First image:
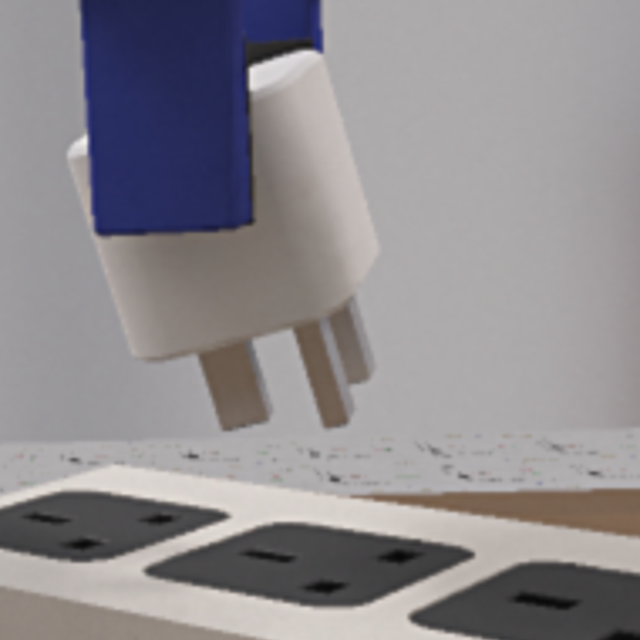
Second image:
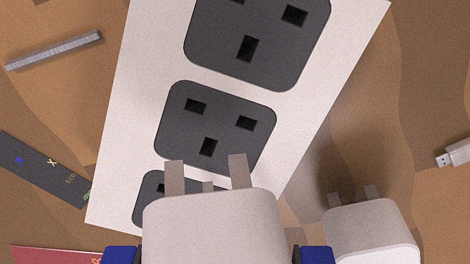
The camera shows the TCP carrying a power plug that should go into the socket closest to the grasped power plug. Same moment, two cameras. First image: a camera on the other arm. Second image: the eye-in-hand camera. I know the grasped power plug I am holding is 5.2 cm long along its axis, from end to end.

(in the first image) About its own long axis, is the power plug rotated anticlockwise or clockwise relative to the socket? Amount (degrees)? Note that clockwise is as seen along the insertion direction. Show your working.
Across its tip, its midline runs from (225, 429) to (364, 396)
Matched to the socket, that would run from (234, 420) to (355, 405)
So it's rolled about 20° anticlockwise
=> Anticlockwise, 20°
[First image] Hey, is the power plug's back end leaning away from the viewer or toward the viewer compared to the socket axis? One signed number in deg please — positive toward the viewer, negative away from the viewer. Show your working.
If it were straight, the power plug would be seen about 80° from end-on
It's seen about 75° from end-on
Its back end leans 80 - 75 = 5° toward the viewer, so its tip points away from the viewer
=> 5
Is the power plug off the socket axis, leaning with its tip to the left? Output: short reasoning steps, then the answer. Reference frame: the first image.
Tip at (293, 413)
30 mm back along its center line: (237, 234)
If it were straight, that would be at (295, 222)
The difference has a component of 57.5 px to the left
At about 6.54 px/mm, that's 57.5 / 6.54 = 8.8 mm
Its back end leans asin(8.8 / 30) = 17° that way, so its tip points to the right
=> No
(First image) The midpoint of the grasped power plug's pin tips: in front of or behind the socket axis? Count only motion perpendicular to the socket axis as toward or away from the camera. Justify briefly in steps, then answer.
The first image: tip at (293, 413), socket at (309, 561)
The second image: tip at (206, 175), socket at (213, 133)
Let g be the gap along the axis, d the offset away from the first image's camera, and s the offset to the right in the first image
s ≈ -2.8 mm
In the first image it looks 23.5 mm out along the axis: 0.97 g + 0.25 d = 23.5
In the second image it looks -0.8 mm across the axis (right is positive): -0.95 d - 0.32 s = -0.8
Solving: g = 23.8 mm, d = 1.8 mm
=> Behind
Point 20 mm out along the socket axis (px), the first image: (311, 439)
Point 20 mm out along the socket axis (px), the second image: (210, 162)
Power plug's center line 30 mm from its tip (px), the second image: (215, 252)
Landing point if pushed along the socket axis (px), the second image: (211, 139)
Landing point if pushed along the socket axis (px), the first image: (292, 558)
